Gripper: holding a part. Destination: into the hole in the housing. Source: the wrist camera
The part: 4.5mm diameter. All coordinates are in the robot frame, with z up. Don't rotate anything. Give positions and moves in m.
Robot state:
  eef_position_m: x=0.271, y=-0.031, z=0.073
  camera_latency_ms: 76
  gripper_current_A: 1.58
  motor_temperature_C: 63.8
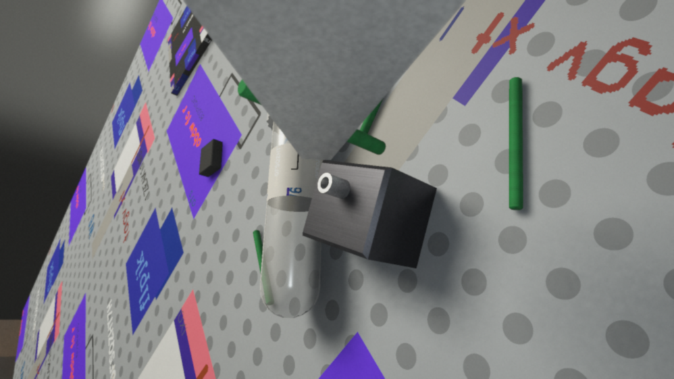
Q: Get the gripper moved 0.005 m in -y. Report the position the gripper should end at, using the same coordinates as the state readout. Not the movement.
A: x=0.271, y=-0.036, z=0.073
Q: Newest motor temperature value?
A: 63.8 C
